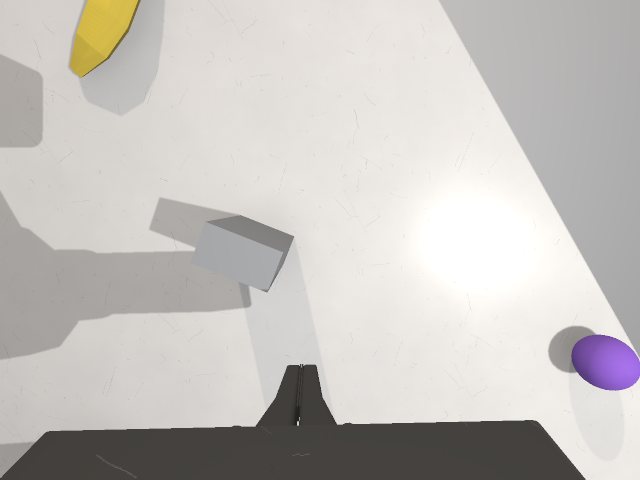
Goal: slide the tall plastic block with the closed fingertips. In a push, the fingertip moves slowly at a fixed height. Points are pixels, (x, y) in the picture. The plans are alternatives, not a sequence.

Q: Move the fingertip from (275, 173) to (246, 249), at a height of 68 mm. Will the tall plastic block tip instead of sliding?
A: Yes.

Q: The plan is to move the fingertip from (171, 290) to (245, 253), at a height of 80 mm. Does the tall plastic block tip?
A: Yes
